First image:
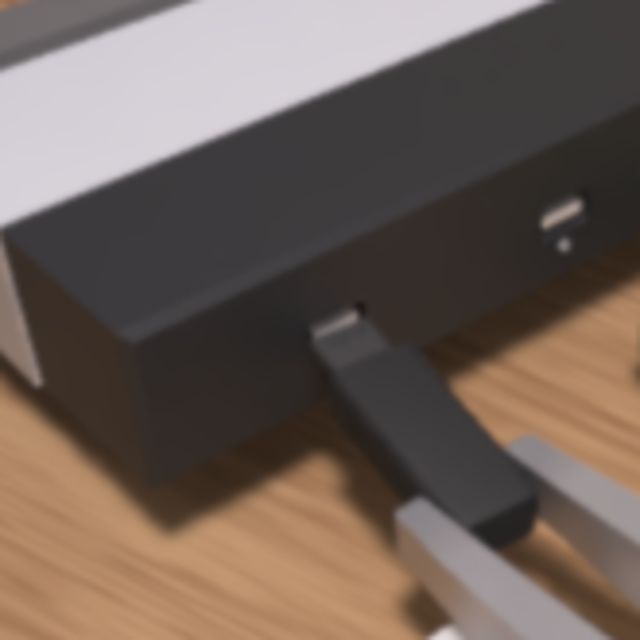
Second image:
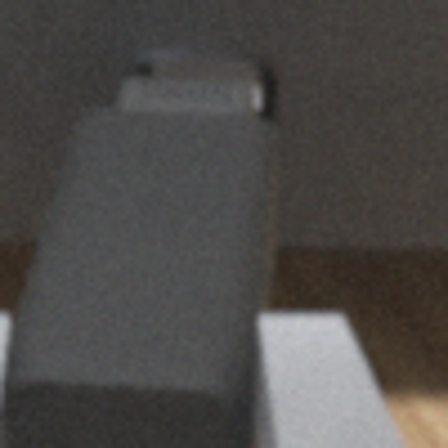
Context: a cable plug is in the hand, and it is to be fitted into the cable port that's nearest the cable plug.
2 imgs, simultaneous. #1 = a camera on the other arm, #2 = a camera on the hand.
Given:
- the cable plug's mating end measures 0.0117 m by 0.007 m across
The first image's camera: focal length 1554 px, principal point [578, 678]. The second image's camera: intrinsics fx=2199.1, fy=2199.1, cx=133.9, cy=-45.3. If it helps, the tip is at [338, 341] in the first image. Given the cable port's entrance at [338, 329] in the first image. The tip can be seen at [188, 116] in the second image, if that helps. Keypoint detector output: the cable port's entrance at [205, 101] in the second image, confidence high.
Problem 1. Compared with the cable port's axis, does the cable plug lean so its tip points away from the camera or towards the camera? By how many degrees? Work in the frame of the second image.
towards, 5°
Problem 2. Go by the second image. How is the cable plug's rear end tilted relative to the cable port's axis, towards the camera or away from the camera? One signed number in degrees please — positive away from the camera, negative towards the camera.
5
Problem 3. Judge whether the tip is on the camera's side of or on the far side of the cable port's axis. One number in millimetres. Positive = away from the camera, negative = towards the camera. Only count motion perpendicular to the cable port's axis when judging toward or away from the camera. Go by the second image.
0.5
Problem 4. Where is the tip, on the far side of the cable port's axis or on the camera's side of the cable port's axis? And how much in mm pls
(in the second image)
far side, 0.5 mm
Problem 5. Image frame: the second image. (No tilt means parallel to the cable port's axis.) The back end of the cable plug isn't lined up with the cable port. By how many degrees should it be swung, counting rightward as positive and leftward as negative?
+7°
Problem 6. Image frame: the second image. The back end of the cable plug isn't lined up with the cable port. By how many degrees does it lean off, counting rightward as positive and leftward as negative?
-7°
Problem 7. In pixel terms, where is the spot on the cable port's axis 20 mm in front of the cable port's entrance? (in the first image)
[411, 387]
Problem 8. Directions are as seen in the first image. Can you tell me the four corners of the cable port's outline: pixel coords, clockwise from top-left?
[308, 326], [365, 298], [368, 332], [311, 361]
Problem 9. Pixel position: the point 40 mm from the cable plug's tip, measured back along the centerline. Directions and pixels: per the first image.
[466, 491]
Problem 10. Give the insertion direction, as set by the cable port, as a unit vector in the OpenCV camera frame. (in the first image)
[-0.68, -0.59, 0.44]
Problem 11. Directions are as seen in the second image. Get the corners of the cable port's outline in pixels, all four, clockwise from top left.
[136, 58], [278, 62], [274, 143], [134, 140]
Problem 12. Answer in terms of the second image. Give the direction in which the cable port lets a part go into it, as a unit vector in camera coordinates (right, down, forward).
[0.00, -0.29, 0.96]
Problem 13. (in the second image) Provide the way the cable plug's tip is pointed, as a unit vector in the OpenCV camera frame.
[0.11, -0.38, 0.92]
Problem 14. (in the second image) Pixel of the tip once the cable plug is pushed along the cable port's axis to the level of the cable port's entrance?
[187, 107]
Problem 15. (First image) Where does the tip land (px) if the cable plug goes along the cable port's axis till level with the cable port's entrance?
[331, 336]
